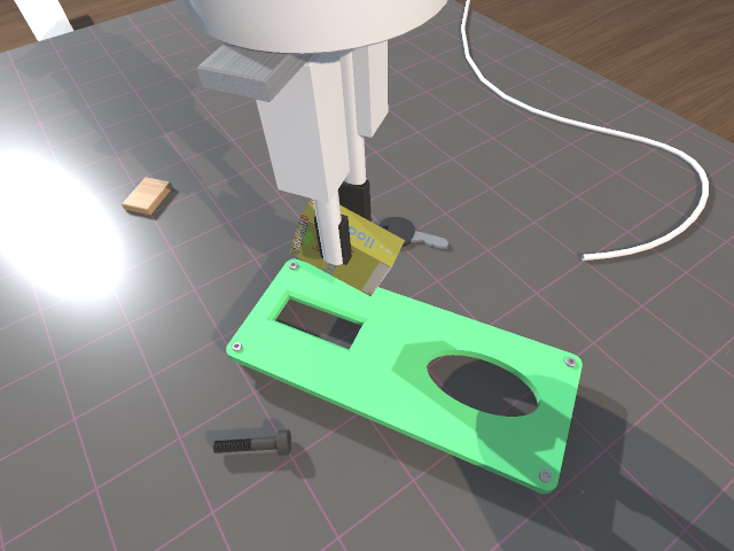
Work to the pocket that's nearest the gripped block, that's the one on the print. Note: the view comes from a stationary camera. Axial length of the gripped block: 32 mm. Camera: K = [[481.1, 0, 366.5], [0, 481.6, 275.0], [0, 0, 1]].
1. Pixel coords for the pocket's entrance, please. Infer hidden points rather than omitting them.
(317, 319)
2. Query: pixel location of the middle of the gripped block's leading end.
(337, 262)
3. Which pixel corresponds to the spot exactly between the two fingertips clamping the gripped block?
(346, 238)
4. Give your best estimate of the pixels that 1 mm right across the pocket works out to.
1.9
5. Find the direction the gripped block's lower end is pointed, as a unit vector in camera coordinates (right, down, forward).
[-0.27, 0.43, 0.86]
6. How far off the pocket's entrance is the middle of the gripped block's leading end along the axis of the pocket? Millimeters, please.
32.1 mm
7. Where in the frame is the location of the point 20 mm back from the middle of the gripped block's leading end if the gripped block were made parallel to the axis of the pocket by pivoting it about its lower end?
(333, 235)
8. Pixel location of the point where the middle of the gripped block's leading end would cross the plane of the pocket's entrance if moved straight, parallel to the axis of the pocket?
(342, 299)
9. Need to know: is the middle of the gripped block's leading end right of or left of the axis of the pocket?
Right
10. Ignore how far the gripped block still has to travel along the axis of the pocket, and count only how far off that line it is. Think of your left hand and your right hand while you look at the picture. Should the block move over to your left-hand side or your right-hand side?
It should move over to the left-hand side.
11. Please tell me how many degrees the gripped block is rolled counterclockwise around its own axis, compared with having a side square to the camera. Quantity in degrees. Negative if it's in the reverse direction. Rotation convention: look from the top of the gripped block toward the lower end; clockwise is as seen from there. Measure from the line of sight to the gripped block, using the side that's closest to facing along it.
-2.7
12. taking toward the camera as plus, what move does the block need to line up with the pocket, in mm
+9.6 mm
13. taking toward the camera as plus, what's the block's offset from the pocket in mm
-9.6 mm
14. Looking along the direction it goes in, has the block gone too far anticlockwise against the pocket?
Yes
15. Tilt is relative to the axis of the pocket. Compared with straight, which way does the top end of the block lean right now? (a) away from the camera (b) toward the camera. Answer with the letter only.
b
